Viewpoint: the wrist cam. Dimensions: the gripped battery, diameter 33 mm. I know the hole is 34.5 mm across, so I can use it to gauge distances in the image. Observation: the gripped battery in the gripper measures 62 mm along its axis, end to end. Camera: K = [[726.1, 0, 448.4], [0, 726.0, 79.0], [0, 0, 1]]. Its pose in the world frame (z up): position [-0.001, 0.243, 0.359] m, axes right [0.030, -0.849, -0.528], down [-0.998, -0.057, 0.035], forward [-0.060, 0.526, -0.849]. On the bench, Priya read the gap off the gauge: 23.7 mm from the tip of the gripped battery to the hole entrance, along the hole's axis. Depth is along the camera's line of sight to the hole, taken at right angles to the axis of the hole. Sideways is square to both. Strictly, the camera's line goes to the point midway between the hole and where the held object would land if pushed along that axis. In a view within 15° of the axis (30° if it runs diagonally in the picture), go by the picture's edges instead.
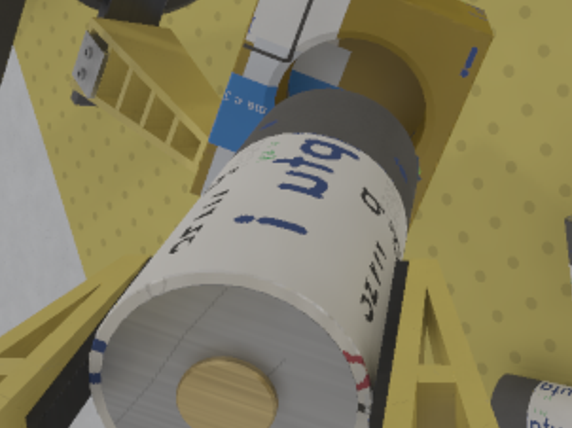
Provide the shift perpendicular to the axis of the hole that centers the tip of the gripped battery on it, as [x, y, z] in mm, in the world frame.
[3.2, -0.6, 0.4]

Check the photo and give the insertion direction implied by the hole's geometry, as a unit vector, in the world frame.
[0.20, 0.53, -0.82]

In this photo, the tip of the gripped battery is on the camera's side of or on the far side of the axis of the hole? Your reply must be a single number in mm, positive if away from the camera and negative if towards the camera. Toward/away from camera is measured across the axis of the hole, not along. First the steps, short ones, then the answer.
Tip at (333, 168), hole at (349, 115)
Gap along the axis ≈ 23.7 mm
Pushed straight in, it lands at (348, 128)
Its miss has a component of 13.1 px away from the camera
Scale that way ≈ 4.21 px/mm
Offset = 13.1 / 4.21 = 3.1 mm
Answer: 3.1

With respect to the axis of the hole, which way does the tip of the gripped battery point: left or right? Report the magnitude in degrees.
Right, 2 deg

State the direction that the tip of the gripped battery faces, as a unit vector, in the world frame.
[0.26, 0.48, -0.84]

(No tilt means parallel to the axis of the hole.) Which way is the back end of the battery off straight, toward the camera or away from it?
Away from the camera, by 5°.
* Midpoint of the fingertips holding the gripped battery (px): (281, 271)
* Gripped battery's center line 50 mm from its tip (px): (257, 334)
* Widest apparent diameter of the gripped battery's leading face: 170 px
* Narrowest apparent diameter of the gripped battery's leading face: 151 px
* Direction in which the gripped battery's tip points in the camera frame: [0.05, -0.31, 0.95]
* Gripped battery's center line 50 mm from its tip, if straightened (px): (278, 314)
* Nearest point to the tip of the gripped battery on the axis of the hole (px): (334, 152)
